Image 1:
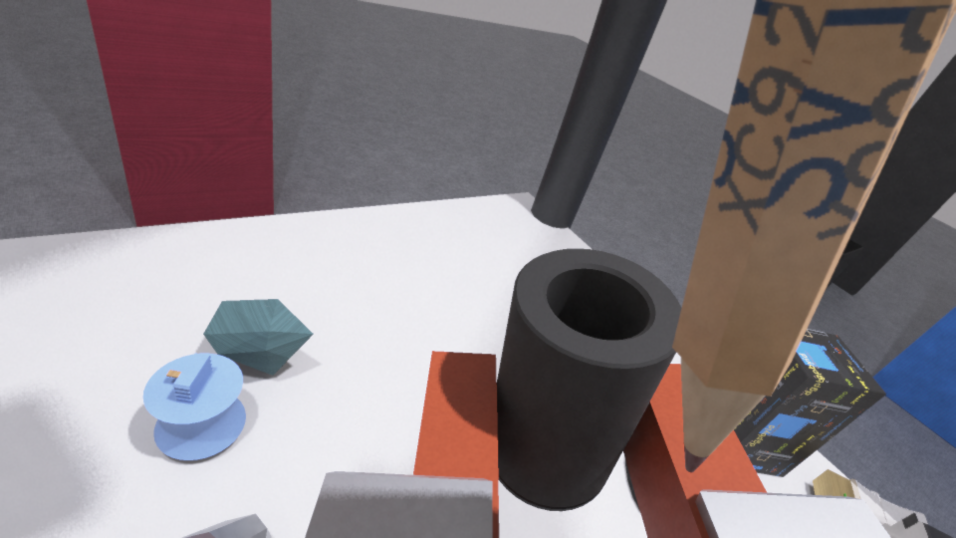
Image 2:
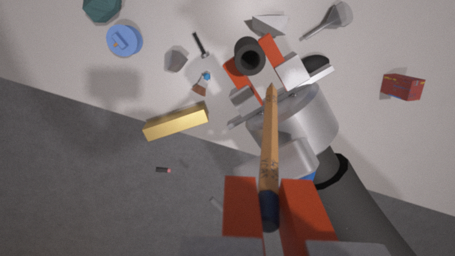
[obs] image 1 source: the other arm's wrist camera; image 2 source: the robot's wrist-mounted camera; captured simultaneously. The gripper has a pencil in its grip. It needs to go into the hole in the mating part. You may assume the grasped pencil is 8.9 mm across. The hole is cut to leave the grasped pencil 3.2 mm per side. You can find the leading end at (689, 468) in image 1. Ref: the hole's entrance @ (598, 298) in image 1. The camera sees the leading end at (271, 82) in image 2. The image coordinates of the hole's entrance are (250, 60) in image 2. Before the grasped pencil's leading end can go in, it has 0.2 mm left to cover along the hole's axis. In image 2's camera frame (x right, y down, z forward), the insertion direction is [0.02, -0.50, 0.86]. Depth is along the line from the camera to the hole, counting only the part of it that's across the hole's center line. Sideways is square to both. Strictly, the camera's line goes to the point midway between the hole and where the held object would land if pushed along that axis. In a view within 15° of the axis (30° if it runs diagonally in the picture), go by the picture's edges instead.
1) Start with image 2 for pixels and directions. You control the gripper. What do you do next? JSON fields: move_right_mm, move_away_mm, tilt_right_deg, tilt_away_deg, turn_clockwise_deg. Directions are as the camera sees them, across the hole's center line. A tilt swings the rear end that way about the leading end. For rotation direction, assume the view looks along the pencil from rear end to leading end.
{"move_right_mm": -9.1, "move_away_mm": -24.6, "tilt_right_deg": 10, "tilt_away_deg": 1, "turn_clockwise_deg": 0}
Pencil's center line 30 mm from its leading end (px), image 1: (776, 221)
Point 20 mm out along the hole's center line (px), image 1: (640, 176)
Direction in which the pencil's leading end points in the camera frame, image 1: [0.08, 0.80, 0.59]
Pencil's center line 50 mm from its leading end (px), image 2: (270, 111)
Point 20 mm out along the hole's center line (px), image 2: (252, 67)
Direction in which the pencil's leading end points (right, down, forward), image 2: [0.18, -0.54, 0.82]
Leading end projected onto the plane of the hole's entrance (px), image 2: (271, 82)
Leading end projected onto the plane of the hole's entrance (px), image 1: (689, 469)
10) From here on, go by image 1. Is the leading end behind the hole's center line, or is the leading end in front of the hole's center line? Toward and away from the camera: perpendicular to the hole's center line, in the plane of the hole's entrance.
In front
